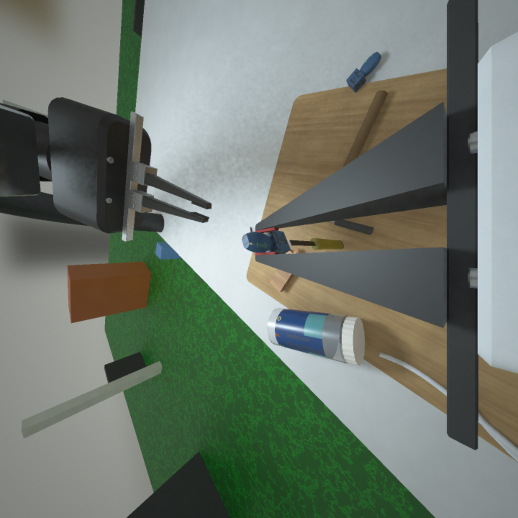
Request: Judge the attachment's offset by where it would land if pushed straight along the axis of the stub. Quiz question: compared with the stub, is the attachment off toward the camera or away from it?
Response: Toward it
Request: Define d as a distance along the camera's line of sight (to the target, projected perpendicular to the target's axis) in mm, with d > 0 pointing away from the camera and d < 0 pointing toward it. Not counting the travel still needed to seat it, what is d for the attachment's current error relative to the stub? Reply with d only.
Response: -5
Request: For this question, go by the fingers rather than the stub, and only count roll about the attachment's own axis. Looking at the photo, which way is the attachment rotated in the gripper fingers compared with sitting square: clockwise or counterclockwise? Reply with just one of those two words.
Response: counterclockwise
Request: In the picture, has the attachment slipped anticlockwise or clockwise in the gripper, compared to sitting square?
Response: anticlockwise
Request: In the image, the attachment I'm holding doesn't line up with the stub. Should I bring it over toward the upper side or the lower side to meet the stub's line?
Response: upper
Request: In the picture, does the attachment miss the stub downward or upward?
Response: It misses downward in the picture.
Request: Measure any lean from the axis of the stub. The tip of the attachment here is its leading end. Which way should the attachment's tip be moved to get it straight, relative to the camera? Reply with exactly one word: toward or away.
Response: away
